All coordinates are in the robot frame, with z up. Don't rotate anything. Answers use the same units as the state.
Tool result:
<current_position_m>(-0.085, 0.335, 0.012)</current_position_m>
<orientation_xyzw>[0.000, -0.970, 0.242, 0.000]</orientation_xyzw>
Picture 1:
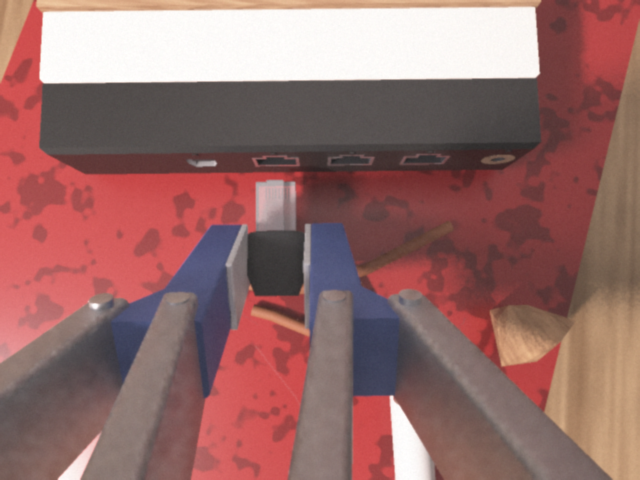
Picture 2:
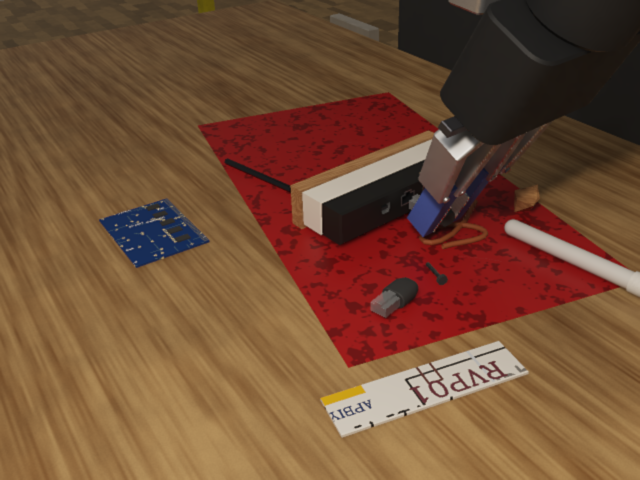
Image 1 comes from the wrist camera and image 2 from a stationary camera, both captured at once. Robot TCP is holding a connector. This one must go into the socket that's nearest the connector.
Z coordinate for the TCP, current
0.012

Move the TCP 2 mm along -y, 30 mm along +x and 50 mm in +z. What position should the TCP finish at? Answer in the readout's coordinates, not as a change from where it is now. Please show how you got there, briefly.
Now at (-0.085, 0.335, 0.012)
Move by (0.030, -0.002, 0.050)
x: -0.085 + 0.030 = -0.055
y: 0.335 - 0.002 = 0.333
z: 0.012 + 0.050 = 0.062
Final answer: (-0.055, 0.333, 0.062)

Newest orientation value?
[0.000, -0.970, 0.242, 0.000]
